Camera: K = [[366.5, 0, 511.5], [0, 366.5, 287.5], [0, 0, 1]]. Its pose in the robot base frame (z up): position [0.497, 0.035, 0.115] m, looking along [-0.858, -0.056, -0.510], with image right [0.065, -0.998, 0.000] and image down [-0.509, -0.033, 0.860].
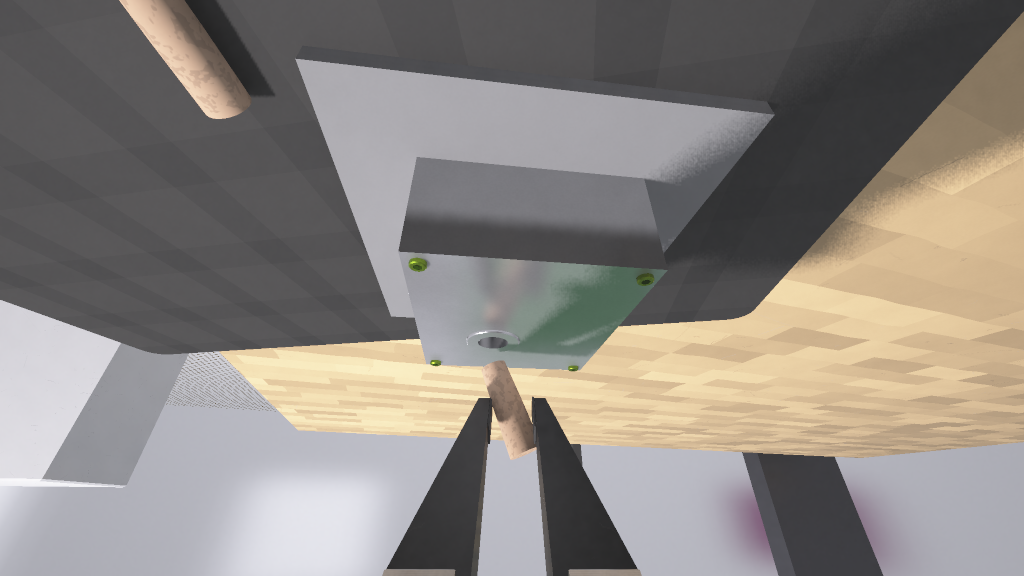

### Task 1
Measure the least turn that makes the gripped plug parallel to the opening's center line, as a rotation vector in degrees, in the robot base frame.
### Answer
[-22, -1, 0]

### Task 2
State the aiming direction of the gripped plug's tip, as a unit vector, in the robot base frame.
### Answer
[-0.03, 0.37, -0.93]

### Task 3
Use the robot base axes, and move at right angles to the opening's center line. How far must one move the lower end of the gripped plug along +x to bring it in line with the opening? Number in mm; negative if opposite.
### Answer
5.3

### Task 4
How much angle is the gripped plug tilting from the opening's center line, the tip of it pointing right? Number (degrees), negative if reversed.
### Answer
-21.5

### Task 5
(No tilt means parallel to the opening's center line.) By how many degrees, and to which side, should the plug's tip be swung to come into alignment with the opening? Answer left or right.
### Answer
21.5 degrees, right

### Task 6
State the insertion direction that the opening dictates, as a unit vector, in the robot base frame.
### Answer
[0.00, 0.00, -1.00]

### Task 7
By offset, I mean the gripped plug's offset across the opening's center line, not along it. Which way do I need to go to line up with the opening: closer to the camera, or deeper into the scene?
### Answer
Closer to the camera.

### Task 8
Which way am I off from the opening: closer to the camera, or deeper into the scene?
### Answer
Deeper into the scene.
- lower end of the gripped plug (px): (493, 366)
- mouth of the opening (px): (493, 342)
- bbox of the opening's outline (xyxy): [478, 337, 508, 348]
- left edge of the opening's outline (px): (478, 342)
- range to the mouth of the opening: 17.6 cm
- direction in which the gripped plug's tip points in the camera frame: [-0.37, -0.80, 0.48]
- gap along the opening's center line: 9.6 mm
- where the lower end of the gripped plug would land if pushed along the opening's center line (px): (493, 347)
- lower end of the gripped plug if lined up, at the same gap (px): (492, 362)
